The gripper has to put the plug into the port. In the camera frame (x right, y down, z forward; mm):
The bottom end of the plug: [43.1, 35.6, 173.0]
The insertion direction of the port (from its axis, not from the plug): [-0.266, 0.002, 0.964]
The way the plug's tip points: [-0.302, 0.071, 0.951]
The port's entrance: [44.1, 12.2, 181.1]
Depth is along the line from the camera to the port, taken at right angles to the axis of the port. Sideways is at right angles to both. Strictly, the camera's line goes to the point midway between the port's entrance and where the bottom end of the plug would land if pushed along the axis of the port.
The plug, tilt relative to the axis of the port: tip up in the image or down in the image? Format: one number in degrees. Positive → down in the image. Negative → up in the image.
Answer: +4
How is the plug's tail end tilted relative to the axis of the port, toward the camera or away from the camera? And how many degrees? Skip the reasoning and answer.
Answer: Away, 1°
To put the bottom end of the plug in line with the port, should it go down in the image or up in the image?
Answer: Up
